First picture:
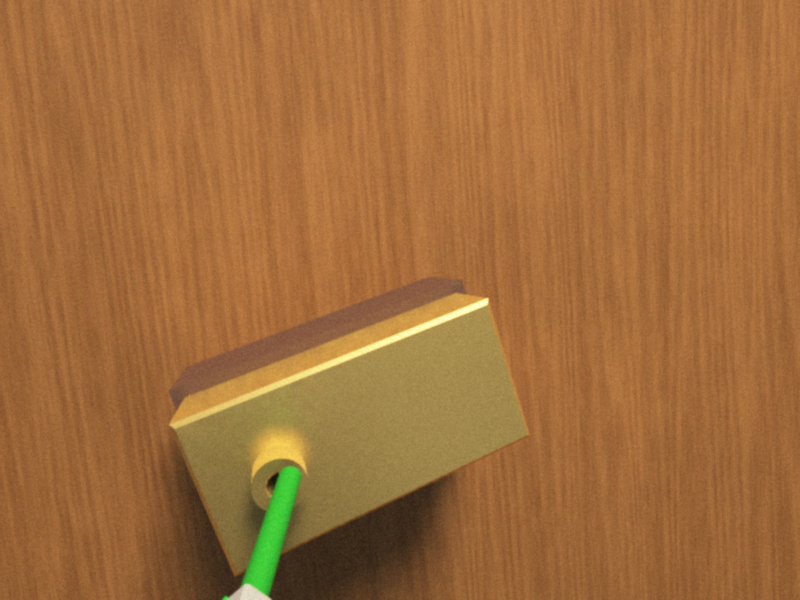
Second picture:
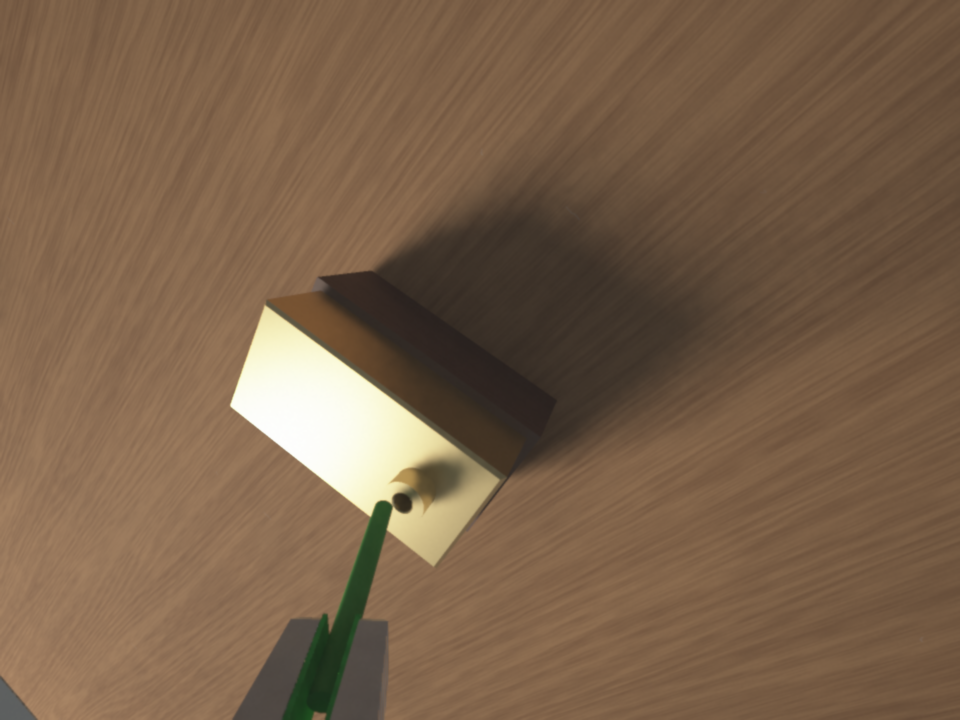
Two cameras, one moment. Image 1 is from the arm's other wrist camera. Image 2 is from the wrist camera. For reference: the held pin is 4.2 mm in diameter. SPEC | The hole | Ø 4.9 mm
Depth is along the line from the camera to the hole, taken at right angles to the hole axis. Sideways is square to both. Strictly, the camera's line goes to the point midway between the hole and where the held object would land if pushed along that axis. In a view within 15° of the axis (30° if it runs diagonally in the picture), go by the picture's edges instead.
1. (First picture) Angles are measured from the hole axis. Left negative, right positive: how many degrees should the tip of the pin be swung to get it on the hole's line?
-14.8°
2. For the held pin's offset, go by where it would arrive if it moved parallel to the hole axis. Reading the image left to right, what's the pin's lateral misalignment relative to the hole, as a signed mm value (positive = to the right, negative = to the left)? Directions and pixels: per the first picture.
+2 mm
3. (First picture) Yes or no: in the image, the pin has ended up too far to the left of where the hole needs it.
No
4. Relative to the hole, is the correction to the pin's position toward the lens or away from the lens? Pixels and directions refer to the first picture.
Away from the lens
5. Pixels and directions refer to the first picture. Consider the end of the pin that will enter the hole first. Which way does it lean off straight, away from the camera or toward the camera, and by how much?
Toward the camera, 13.2°
